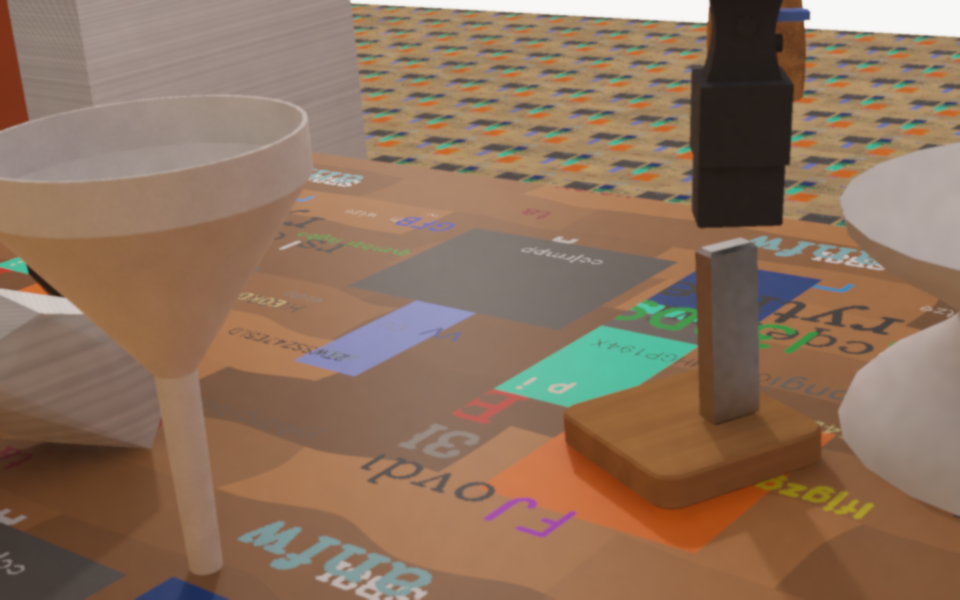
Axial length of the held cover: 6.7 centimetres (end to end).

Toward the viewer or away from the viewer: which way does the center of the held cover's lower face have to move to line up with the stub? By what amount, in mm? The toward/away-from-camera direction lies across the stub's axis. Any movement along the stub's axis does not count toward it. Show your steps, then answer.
Lower end at (736, 218), stub at (726, 244)
Gap along the axis ≈ 6.2 mm
Pushed straight on, it lands at (736, 244)
Its miss has a component of 0.6 px toward the viewer
Scale that way ≈ 1.45 px/mm
Offset = 0.6 / 1.45 = 0.4 mm
Answer: 0.4 mm away
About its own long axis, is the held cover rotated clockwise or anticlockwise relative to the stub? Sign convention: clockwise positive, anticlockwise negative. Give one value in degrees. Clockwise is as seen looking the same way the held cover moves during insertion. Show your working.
Across its lower end, its midline runs from (694, 219) to (778, 217)
Matched to the stub, that would run from (701, 226) to (770, 210)
So it's rolled about 28° clockwise
Answer: +28
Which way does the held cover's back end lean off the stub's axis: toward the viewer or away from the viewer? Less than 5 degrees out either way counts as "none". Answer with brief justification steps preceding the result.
If it were straight, the held cover would be seen about 72° from end-on
It's seen about 70° from end-on
Its back end leans 72 - 70 = 2° toward the viewer, so its lower end points away from the viewer
Answer: none
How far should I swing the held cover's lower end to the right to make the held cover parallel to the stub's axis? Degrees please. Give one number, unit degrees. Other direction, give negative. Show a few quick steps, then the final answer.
Lower end at (736, 218)
30 mm back along its center line: (741, 84)
If it were straight, that would be at (733, 83)
The difference has a component of 7.4 px to the right
At about 4.8 px/mm, that's 7.4 / 4.8 = 1.5 mm
Its back end leans asin(1.5 / 30) = 3° that way, so its lower end points to the left
Answer: +3
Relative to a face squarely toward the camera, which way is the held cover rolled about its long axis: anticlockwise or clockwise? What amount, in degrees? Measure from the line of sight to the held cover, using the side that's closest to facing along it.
9 degrees anticlockwise
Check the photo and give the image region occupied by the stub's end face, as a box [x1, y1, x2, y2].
[701, 237, 751, 251]
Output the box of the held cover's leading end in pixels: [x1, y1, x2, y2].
[690, 208, 783, 228]
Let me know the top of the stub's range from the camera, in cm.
34.1 cm
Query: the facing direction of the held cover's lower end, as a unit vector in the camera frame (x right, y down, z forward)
[0.03, 0.92, 0.40]
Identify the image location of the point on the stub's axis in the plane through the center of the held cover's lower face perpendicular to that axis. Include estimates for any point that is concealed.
(725, 218)
